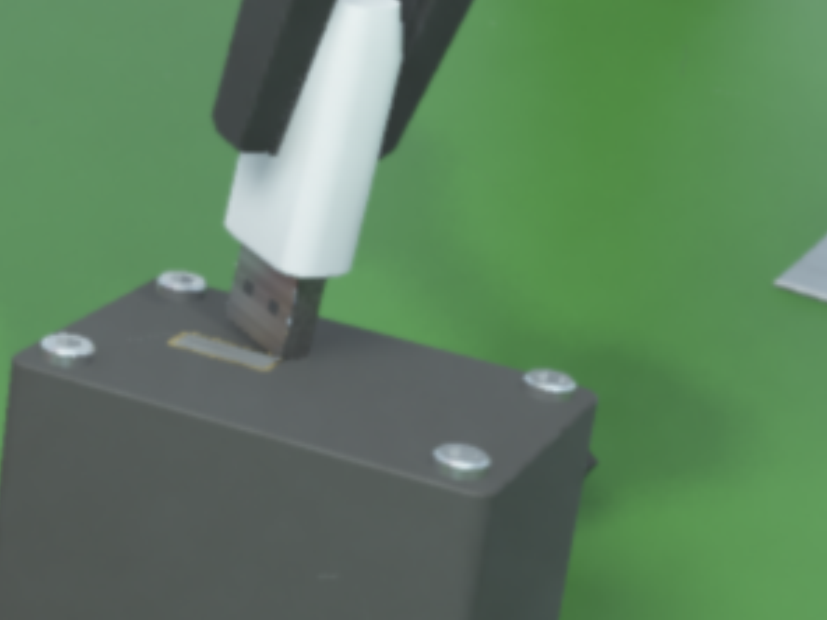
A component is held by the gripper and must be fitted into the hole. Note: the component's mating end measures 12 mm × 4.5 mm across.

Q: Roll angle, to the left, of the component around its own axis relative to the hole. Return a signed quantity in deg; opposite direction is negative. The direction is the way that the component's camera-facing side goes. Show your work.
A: Across its tip, its midline runs from (251,339) to (280,335)
Matched to the hole, that would run from (258,343) to (273,331)
So it's rolled about 29° to the left
Answer: 29

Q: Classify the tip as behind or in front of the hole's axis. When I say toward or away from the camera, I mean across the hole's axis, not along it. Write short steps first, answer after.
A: Tip at (266,337), hole at (225,351)
Gap along the axis ≈ 0.9 mm
Pushed straight in, it lands at (265,344)
Its miss has a component of 12.5 px away from the viewer
Scale that way ≈ 2.77 px/mm
Offset = 12.5 / 2.77 = 4.5 mm
Answer: Behind

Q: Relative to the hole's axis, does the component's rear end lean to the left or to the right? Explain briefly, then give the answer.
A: Tip at (266,337)
30 mm back along its center line: (318,112)
If it were straight, that would be at (298,101)
The difference has a component of 20.3 px to the right
At about 8.44 px/mm, that's 20.3 / 8.44 = 2.4 mm
Its rear end leans asin(2.4 / 30) = 5° that way, so its tip points to the left
Answer: Right

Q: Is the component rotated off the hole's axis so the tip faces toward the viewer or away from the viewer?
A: Away
